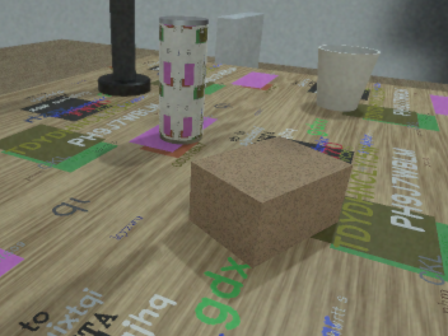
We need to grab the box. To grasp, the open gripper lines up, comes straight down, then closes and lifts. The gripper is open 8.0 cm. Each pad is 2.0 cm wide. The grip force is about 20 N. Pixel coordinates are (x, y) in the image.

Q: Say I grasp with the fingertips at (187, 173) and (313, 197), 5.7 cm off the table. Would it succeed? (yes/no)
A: no
